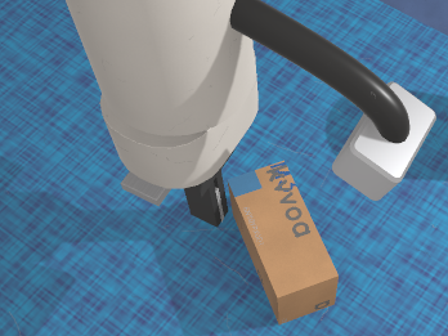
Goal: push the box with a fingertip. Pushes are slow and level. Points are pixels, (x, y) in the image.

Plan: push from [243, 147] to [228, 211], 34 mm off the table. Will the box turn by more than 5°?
Yes
